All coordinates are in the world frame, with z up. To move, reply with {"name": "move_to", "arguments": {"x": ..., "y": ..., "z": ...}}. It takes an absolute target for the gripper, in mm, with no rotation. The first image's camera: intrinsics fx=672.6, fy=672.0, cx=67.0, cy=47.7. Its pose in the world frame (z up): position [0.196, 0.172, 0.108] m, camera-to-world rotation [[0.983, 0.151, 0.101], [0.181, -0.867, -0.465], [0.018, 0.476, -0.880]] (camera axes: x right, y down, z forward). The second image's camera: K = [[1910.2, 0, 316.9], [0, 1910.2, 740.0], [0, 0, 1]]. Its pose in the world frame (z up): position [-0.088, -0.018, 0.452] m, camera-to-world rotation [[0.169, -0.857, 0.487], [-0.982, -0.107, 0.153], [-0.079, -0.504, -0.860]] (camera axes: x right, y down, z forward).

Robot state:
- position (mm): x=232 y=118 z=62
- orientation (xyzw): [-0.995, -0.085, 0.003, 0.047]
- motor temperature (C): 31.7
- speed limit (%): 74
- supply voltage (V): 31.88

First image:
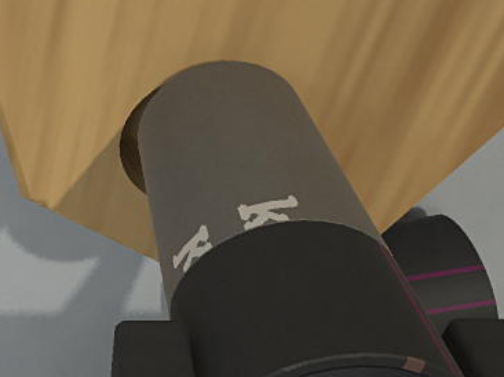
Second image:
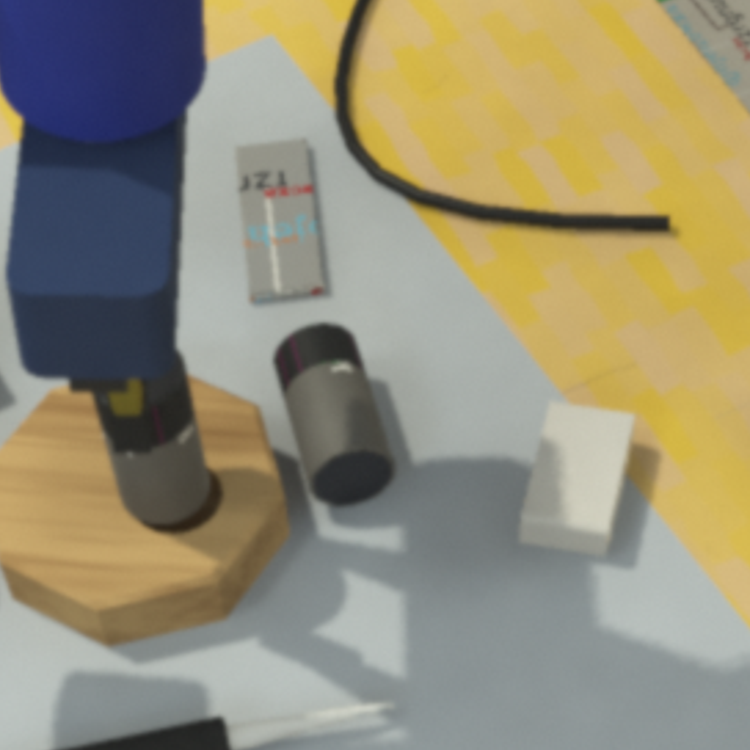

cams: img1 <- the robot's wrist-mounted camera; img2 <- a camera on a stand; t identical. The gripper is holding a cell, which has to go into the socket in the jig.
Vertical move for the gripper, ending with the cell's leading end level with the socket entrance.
{"name": "move_to", "arguments": {"x": 232, "y": 118, "z": 61}}
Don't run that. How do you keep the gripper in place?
{"name": "move_to", "arguments": {"x": 232, "y": 118, "z": 62}}
